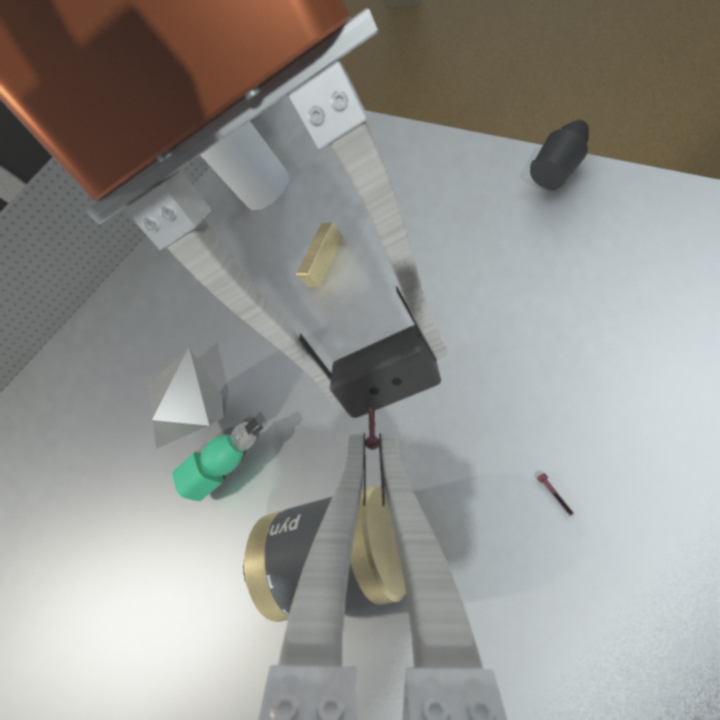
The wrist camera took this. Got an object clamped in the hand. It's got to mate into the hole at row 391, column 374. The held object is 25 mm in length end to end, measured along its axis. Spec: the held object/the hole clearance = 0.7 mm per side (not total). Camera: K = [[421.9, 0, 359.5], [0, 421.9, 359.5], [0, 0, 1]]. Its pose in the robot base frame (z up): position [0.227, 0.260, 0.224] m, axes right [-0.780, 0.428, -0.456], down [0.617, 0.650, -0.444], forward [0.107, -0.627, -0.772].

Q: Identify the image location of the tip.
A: (371, 409)
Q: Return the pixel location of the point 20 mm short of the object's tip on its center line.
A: (372, 438)
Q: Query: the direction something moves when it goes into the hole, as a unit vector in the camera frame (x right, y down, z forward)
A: [0.01, -0.57, 0.82]
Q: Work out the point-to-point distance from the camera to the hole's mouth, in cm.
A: 19.0 cm
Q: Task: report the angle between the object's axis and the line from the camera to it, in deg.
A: 36 degrees
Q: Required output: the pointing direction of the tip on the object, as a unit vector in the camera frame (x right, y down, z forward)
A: [0.01, -0.49, 0.87]
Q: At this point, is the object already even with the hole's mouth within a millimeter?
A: yes
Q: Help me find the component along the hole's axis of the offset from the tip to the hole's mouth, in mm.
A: 0.3 mm
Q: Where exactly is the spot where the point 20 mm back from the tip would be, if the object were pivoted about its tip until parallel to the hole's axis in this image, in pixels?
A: (372, 441)
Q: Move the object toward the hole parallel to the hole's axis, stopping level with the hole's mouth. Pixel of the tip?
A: (371, 409)
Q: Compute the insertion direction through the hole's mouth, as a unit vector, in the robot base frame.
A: [-0.27, -0.88, -0.39]
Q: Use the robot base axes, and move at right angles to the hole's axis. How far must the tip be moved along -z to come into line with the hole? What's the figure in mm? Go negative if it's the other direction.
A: -8.3
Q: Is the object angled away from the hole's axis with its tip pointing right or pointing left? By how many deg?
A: 0 degrees
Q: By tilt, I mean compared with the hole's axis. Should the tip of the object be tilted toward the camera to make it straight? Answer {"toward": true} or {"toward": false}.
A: {"toward": true}
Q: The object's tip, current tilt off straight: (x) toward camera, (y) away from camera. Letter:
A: y
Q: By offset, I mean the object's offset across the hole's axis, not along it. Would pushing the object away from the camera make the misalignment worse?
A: Yes
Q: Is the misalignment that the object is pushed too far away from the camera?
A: Yes
